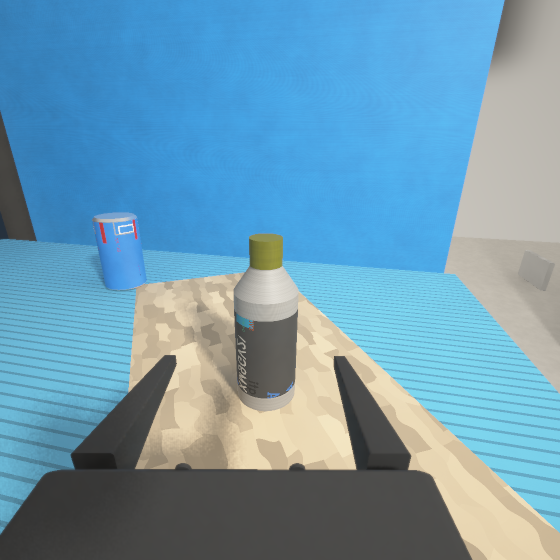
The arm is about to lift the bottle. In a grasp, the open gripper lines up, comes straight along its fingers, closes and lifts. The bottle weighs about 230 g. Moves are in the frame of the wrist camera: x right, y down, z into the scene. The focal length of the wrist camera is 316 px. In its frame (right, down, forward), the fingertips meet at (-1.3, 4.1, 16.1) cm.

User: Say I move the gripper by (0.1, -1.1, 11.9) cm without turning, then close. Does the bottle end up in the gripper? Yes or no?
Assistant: Yes

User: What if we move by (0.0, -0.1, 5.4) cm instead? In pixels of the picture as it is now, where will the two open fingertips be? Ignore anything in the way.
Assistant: (202, 338) and (320, 338)

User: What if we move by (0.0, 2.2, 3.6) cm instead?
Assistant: (195, 380) and (323, 380)

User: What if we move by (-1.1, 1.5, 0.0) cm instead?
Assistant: (155, 389) and (312, 389)

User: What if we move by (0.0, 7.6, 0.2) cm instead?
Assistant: (177, 506) and (332, 506)
